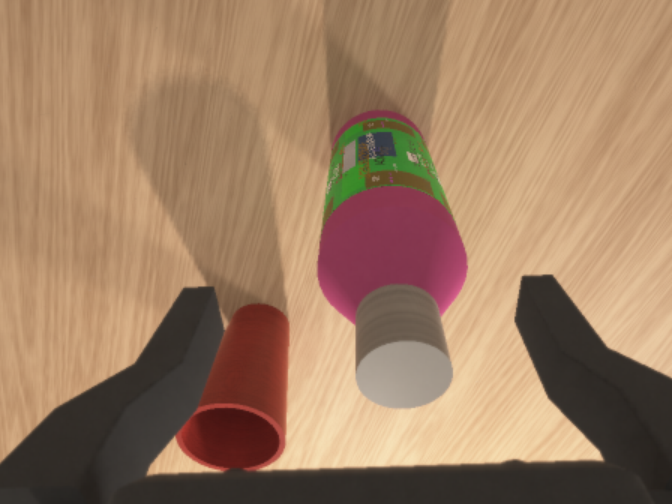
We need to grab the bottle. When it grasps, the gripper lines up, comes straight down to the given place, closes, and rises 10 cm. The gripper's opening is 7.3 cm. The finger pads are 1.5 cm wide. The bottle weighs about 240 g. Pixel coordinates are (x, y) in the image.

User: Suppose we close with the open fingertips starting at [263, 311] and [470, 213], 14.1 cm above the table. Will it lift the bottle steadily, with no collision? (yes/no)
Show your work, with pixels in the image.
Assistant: Way in: clear.
Between the pads: nothing. They close 0.4 cm to the side of it.
Answer: no
